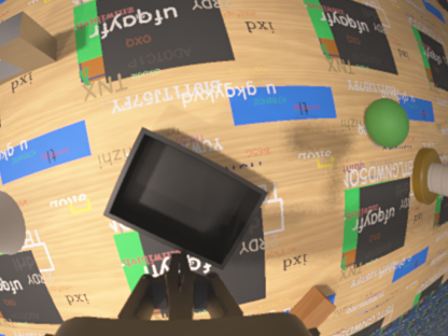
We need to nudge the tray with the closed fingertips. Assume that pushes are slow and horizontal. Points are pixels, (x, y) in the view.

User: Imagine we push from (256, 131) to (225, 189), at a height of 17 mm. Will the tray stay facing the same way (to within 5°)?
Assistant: No
